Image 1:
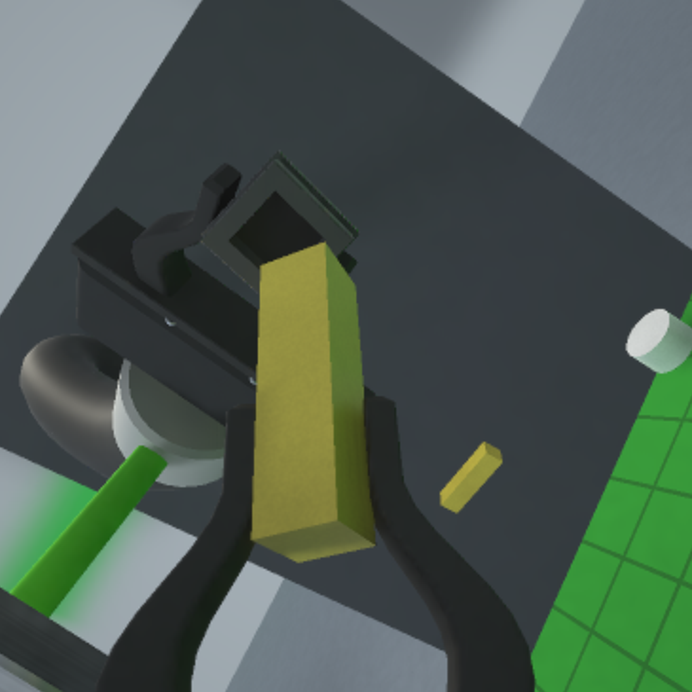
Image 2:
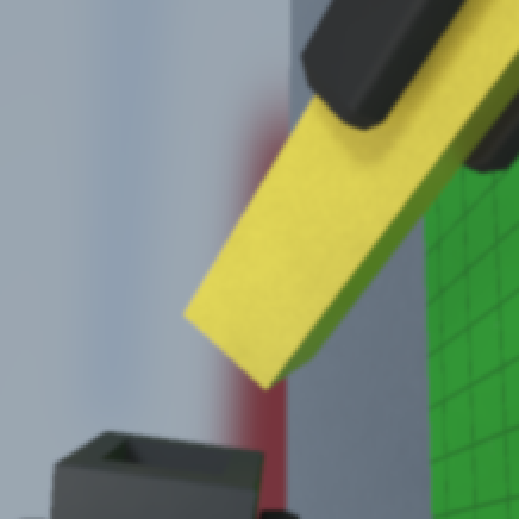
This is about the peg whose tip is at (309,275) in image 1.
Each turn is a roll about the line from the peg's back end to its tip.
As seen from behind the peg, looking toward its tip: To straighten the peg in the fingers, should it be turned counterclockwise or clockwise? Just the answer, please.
Clockwise
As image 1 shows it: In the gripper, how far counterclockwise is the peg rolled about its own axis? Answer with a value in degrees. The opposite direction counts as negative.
24
